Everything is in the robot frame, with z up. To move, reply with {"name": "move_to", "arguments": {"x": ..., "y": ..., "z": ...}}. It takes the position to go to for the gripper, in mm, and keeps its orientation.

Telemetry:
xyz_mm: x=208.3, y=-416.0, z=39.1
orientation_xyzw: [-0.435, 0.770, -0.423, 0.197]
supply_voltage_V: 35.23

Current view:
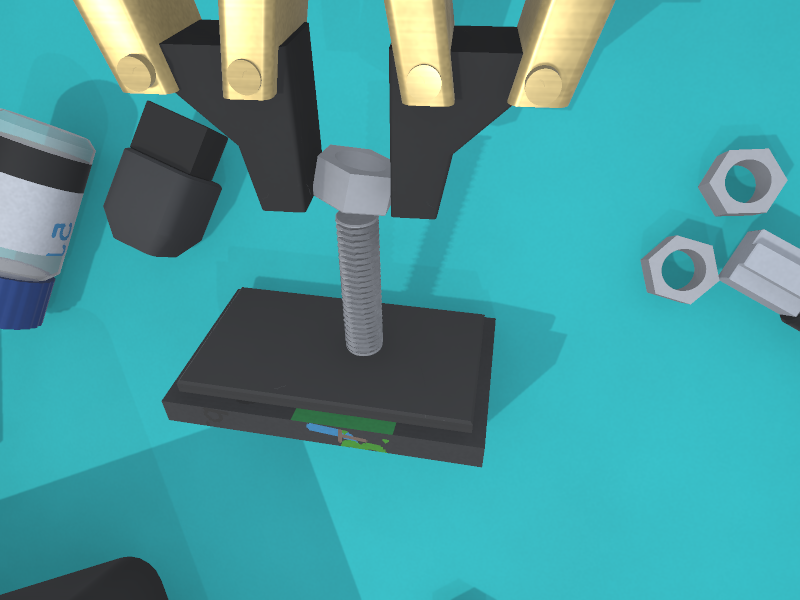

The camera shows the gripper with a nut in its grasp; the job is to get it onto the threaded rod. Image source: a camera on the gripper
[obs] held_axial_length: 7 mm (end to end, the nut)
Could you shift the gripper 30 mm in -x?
{"name": "move_to", "arguments": {"x": 178.3, "y": -416.0, "z": 39.1}}
